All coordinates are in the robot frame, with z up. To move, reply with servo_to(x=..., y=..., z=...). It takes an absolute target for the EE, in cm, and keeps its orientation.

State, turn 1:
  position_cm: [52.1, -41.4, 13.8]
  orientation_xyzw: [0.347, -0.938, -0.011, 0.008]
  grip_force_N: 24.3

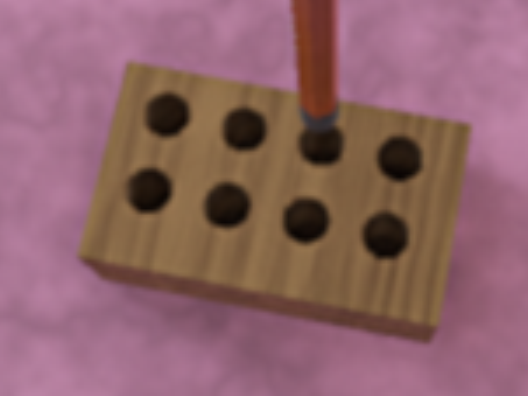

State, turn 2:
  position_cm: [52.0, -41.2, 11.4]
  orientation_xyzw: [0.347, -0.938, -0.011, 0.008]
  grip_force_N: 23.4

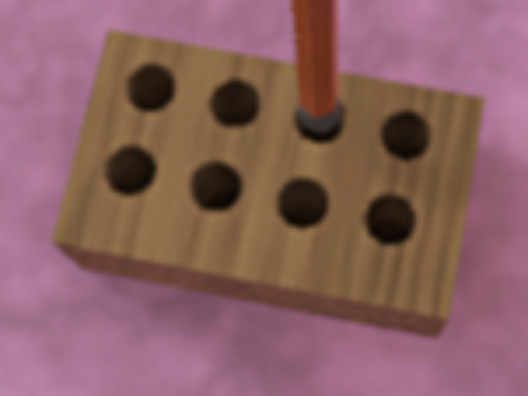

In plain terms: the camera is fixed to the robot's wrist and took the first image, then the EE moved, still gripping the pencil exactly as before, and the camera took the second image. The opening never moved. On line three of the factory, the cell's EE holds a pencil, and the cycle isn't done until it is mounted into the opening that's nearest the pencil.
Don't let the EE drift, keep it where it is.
servo_to(x=52.0, y=-41.2, z=11.4)
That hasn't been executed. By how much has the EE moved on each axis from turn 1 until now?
[-0.1, 0.2, -2.4]
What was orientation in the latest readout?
[0.347, -0.938, -0.011, 0.008]
